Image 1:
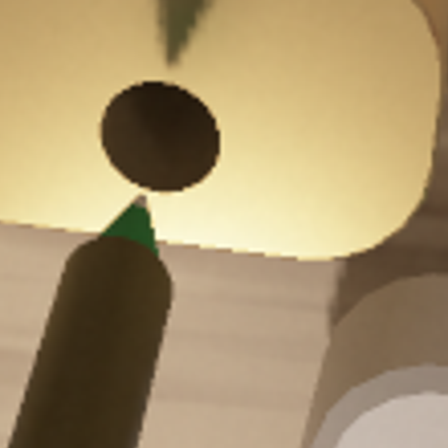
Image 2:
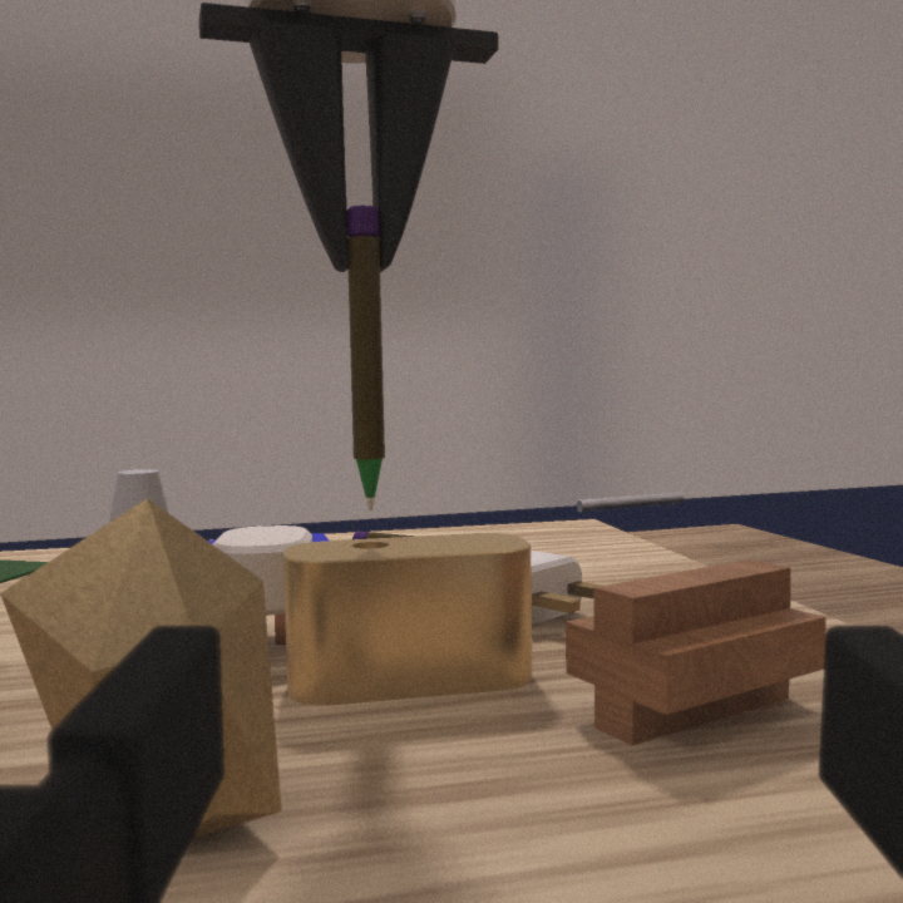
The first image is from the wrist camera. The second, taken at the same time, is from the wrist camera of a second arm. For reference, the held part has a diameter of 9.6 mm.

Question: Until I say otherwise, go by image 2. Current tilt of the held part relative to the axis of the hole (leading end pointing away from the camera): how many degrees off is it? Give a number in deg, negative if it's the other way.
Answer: 0

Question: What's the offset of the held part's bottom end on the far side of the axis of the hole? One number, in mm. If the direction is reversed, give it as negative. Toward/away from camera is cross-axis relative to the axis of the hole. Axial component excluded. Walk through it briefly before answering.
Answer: Image 2: leading end at (370, 510), hole at (370, 545)
Image 1: leading end at (141, 197), hole at (160, 138)
Let g be the gap along the axis, d the offset away from image 2's camera, and s the offset to the right in image 2
s ≈ 0.3 mm
In image 2 it looks 10.7 mm out along the axis: 0.98 g + 0.18 d = 10.7
In image 1 it looks 5.6 mm out along the axis: 0.46 g + 0.88 d + 0.08 s = 5.6
Solving: g = 10.8 mm, d = 0.7 mm
=> 0.7

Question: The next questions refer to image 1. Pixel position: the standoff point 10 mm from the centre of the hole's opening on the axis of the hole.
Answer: (146, 187)

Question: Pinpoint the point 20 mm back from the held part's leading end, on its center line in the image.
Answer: (111, 309)

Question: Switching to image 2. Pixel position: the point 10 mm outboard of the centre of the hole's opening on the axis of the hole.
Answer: (369, 512)

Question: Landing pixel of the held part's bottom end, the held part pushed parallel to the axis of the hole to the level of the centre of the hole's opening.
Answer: (371, 544)

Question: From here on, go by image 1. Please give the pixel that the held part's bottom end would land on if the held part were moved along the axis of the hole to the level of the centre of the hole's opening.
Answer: (156, 144)
